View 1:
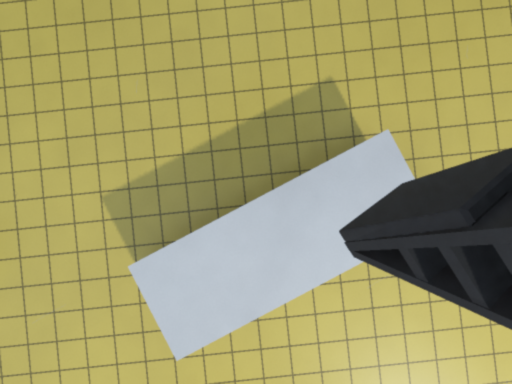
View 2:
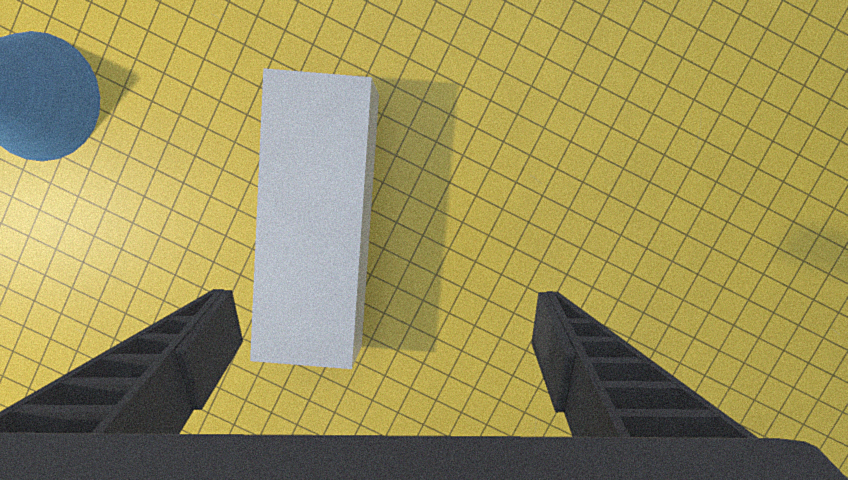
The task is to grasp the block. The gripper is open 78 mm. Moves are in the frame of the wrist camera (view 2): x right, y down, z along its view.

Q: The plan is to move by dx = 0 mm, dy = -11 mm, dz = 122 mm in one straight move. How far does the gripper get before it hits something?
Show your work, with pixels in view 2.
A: Path of the gripper's tip: [386, 316] to [406, 256]
Height above the table: 181 mm to 58 mm
Nothing is in the way.
Answer: All the way

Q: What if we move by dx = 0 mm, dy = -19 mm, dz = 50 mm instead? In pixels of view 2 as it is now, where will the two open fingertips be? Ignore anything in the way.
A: [295, 243] and [500, 244]

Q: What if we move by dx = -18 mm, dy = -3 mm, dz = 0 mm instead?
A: [170, 305] and [465, 307]

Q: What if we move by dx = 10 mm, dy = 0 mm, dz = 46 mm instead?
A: [318, 293] and [528, 295]
